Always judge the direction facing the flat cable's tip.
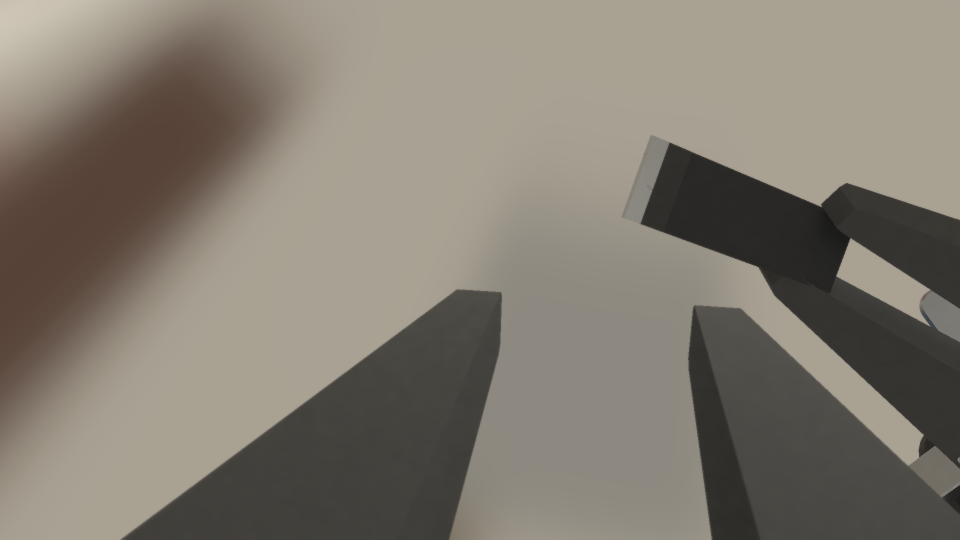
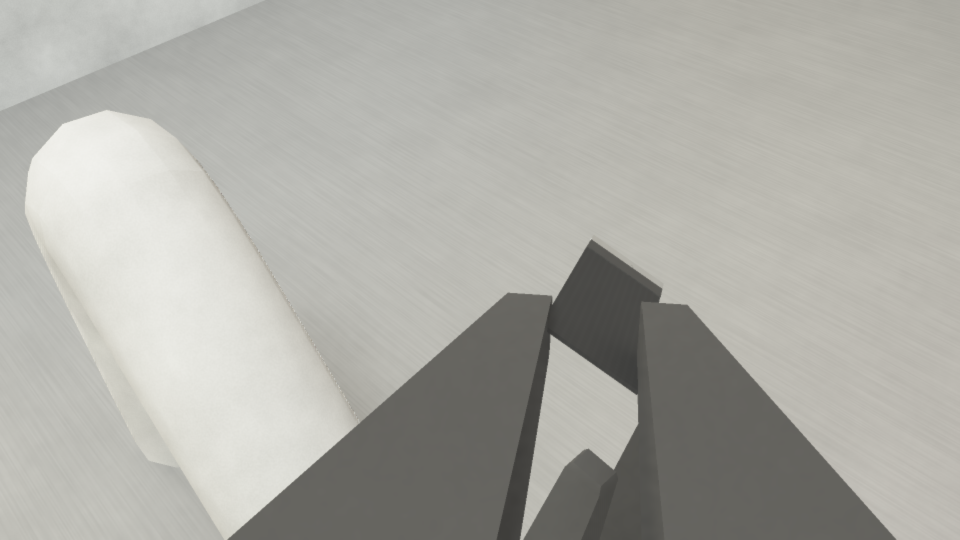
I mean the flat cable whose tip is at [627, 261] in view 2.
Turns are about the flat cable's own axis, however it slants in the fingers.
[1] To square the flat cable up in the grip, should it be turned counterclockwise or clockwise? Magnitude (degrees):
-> 31° clockwise

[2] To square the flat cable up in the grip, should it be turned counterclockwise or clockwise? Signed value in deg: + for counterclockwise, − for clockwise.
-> -31
